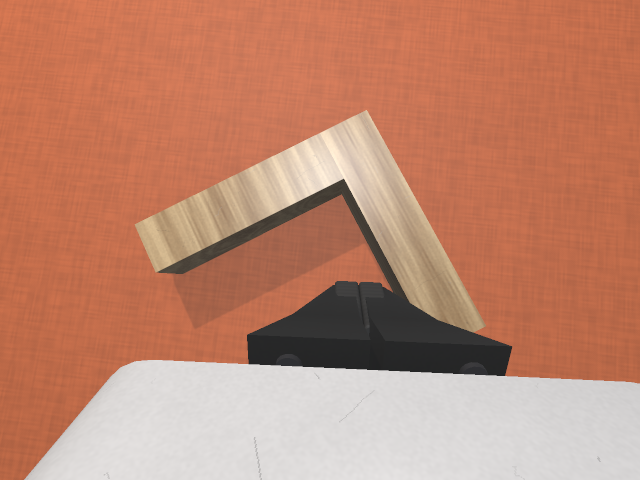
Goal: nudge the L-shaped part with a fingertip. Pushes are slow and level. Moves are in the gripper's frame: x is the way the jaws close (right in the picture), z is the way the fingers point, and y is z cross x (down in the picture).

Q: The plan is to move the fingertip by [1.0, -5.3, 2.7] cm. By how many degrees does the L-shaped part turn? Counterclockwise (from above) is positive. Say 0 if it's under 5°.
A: 48

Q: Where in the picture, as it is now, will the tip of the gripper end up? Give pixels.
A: [389, 130]

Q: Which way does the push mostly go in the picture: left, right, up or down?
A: up
